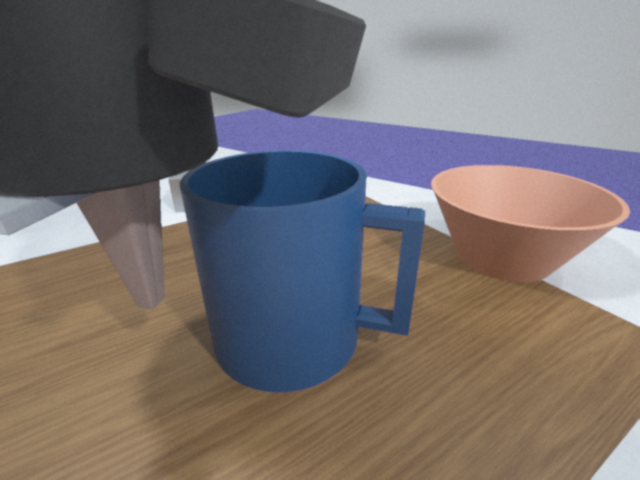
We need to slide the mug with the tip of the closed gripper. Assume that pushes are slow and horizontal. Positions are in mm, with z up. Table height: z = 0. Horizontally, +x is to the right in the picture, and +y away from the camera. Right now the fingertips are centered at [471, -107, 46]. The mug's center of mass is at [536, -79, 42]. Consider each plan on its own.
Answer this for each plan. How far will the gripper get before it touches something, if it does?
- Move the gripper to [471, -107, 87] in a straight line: All the way
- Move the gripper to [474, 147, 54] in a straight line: All the way
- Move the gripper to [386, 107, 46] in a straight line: All the way
